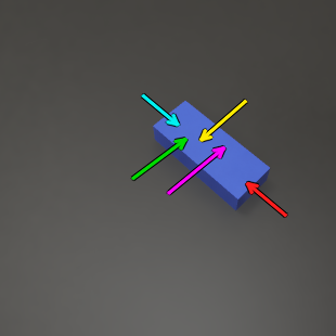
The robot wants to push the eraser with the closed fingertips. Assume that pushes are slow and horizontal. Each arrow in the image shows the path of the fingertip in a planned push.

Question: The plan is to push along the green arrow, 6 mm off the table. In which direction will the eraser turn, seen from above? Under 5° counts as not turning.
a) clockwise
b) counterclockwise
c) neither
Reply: a
